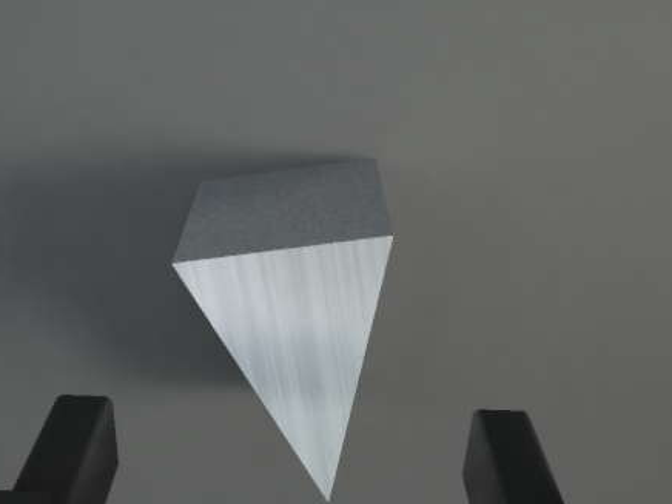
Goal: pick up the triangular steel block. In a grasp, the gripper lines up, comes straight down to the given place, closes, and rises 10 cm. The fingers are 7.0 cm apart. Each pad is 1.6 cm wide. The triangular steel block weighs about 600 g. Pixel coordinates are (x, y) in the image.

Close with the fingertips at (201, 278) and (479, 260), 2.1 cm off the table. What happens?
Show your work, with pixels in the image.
Way in: clear.
The fingers overlap it by 2.2 cm from their tips.
Width at the pads: 3.9 cm
Once gripped, the pads press on it about 20° from head-on.
Weight: about 600 g
Center of mass: (300, 291), 0.6 cm horizontally from the middle of where it's gripped
The pads can hold that.
Answer: It's held firmly, and lifts cleanly.
